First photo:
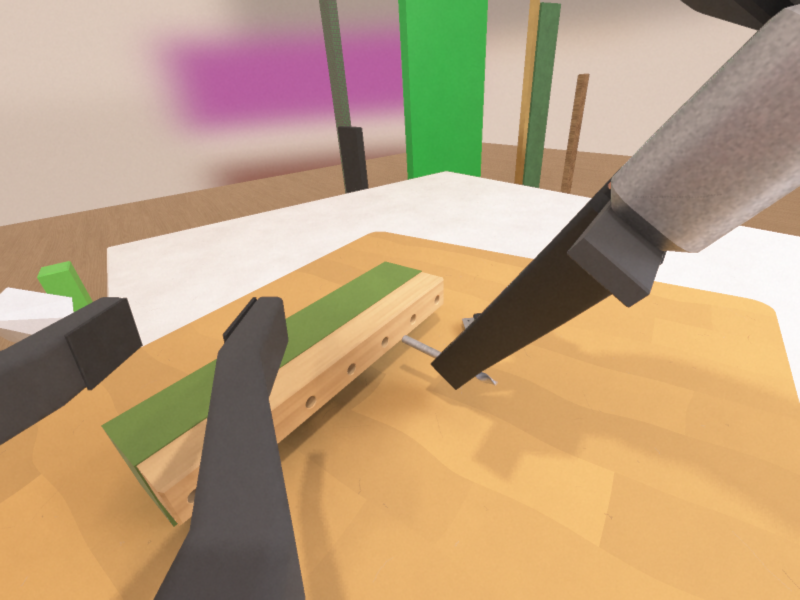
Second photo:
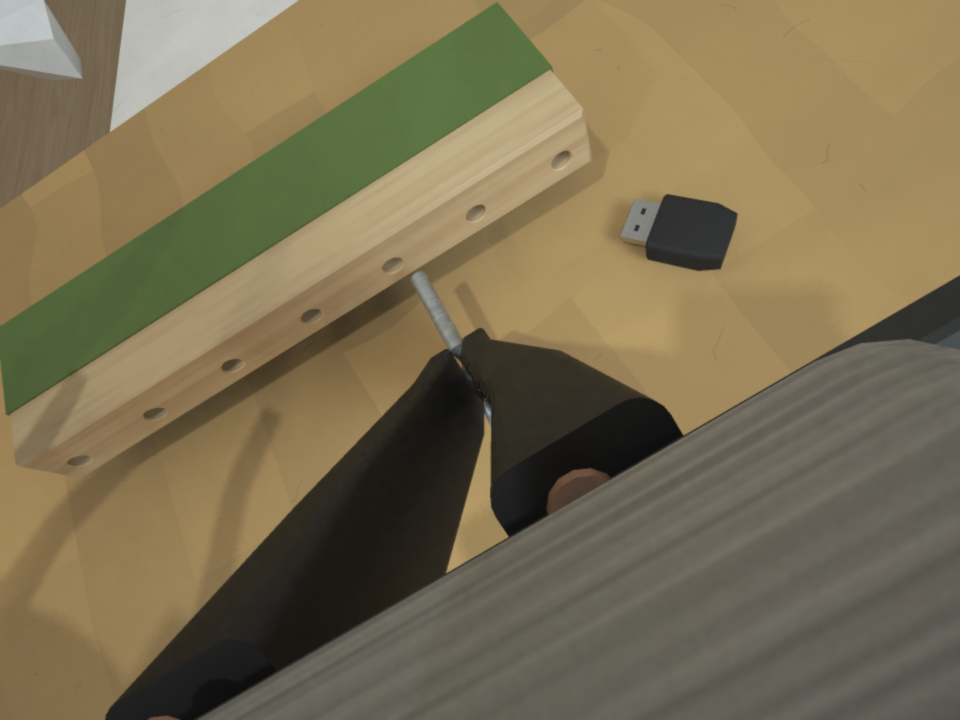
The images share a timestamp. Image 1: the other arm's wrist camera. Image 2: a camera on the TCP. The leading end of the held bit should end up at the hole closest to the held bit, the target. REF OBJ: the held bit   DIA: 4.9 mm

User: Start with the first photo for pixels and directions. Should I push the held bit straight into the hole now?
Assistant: Not yet. Tilt the held bit's tail end 4 degrees up in the image and 4 degrees towards the camera, pivoting on its leading end. Move the held bit 6.0 mm down in the image and 1.8 mm towards the camera. Then push it straight in.
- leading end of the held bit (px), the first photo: (403, 338)
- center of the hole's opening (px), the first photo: (385, 342)
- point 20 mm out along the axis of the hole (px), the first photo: (412, 353)
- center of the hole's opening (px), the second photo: (393, 265)
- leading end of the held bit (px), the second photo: (417, 275)
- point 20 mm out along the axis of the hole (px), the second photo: (418, 315)
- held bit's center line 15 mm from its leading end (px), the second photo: (439, 316)
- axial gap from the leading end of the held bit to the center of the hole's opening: 10.0 mm
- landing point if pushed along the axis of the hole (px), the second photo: (404, 251)
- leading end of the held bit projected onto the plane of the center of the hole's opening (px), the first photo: (390, 333)
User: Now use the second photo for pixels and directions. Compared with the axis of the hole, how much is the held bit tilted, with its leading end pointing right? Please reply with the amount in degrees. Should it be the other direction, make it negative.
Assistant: -1
